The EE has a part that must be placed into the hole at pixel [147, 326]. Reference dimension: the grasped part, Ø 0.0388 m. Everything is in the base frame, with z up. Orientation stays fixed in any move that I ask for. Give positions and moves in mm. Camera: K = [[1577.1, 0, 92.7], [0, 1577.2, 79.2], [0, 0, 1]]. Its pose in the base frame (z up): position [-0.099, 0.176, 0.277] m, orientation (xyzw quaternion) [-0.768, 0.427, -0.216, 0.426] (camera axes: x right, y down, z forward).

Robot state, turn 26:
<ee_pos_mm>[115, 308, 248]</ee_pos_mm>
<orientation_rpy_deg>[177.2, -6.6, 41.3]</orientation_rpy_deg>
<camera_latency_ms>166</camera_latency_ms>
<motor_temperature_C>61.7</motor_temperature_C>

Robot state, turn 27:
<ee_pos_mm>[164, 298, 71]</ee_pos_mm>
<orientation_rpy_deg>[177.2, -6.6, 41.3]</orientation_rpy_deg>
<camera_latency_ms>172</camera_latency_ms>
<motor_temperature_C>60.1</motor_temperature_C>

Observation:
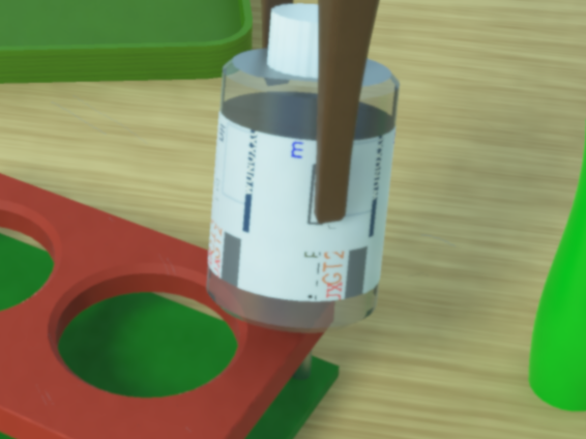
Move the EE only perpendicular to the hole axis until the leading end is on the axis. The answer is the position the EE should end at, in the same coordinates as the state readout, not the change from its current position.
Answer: [150, 328, 71]
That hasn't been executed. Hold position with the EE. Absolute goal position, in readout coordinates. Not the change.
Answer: [164, 298, 71]
